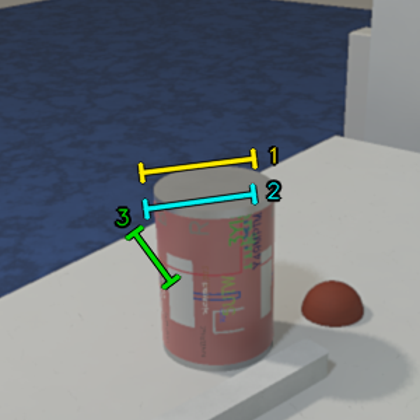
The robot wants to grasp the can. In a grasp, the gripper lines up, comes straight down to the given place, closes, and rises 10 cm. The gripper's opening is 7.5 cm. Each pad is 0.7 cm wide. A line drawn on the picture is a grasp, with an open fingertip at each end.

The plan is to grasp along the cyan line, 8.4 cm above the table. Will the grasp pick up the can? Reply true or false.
false
